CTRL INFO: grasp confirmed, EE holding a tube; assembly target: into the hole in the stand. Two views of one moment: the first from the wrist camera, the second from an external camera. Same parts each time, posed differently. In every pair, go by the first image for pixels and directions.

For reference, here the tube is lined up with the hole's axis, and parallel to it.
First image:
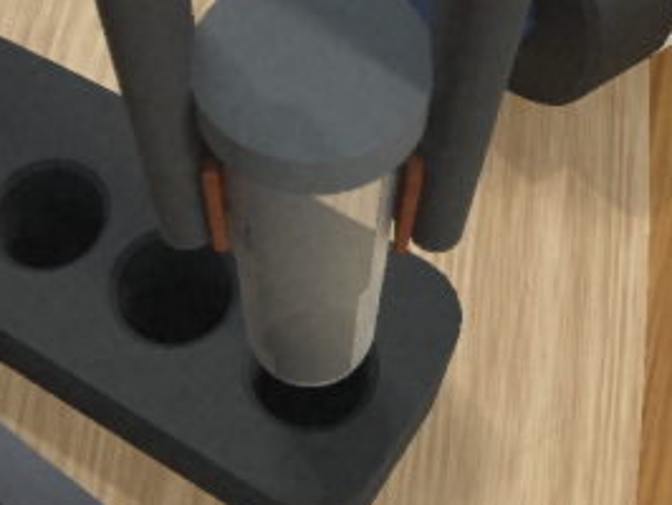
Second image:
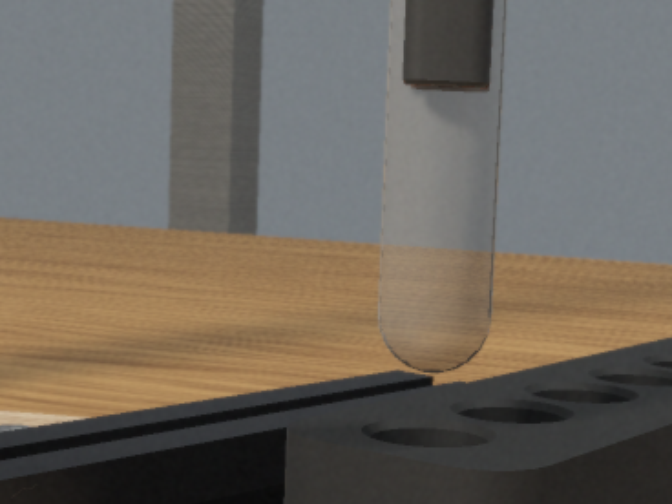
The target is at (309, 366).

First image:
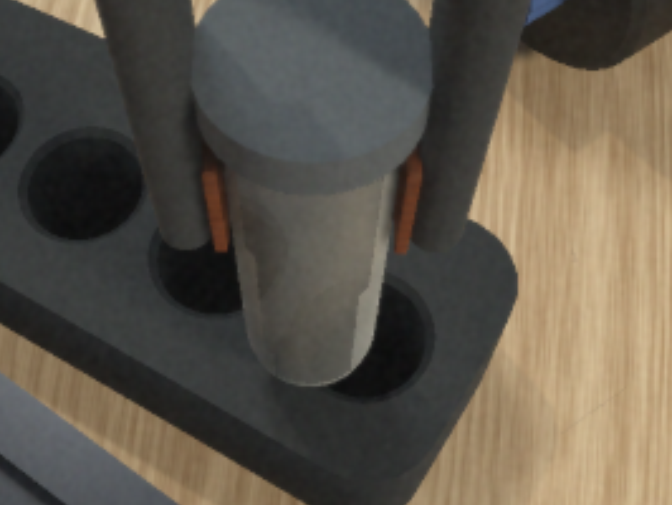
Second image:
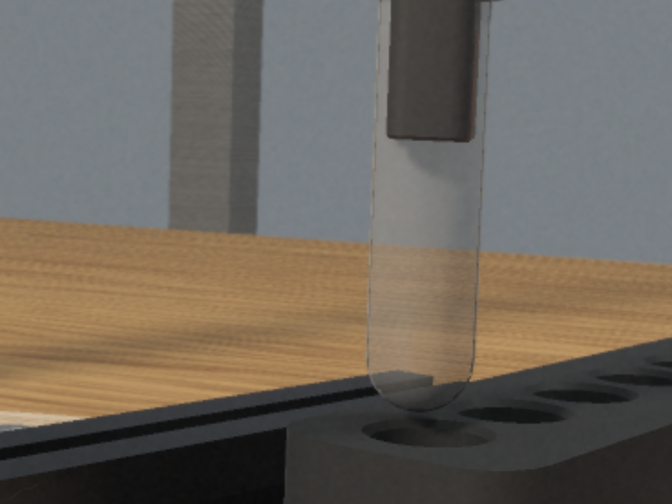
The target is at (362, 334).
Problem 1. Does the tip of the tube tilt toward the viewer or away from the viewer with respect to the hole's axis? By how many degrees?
0.0 deg

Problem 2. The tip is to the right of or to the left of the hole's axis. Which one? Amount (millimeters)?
8.4 mm left

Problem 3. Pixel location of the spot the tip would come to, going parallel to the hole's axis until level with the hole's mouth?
(310, 348)

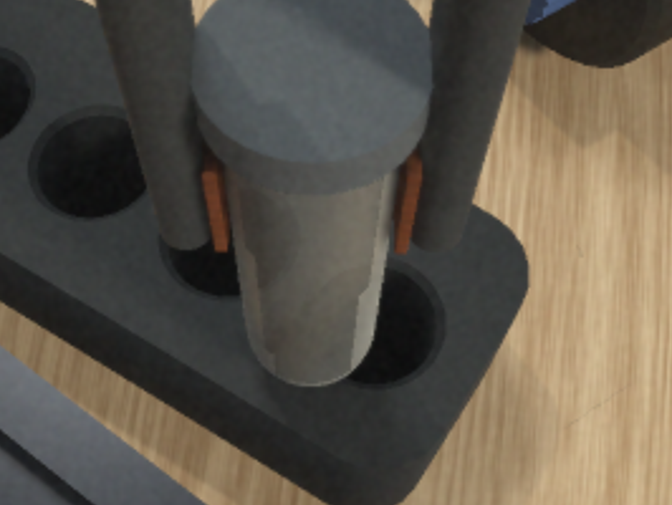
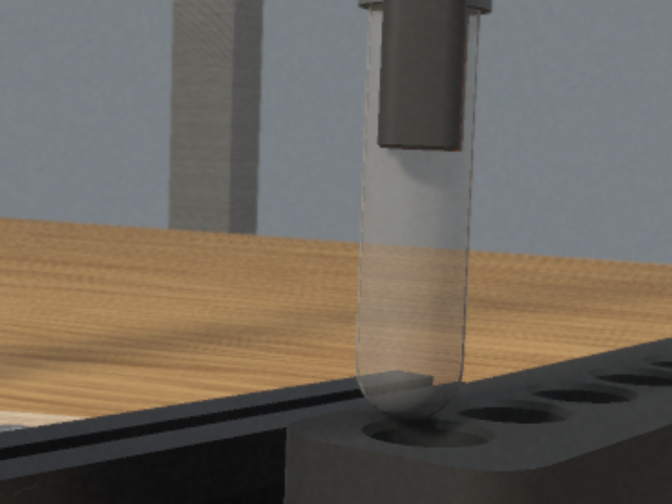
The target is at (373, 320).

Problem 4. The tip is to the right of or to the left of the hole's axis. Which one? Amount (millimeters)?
9.6 mm left

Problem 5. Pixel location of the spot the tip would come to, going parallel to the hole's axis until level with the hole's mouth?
(310, 344)
